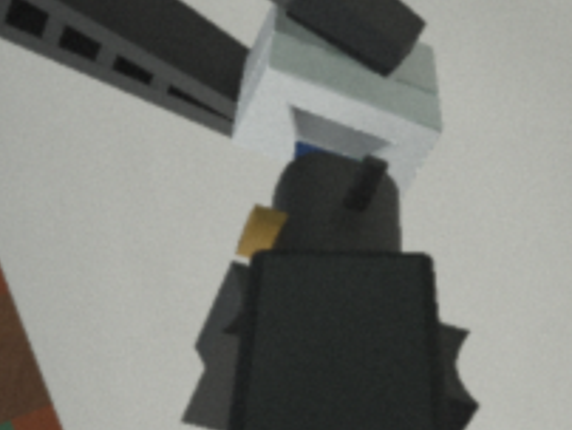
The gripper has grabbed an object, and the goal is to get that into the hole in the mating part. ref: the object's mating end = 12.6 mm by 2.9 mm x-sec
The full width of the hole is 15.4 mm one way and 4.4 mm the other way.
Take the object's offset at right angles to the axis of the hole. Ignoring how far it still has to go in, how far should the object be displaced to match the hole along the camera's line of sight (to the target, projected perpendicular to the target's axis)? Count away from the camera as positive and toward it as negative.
+2.2 mm

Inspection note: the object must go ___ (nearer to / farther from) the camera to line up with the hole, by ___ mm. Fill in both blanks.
Farther from, 2.2 mm

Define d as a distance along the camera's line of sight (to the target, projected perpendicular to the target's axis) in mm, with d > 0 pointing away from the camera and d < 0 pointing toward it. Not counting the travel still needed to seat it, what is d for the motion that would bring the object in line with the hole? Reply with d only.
2.2
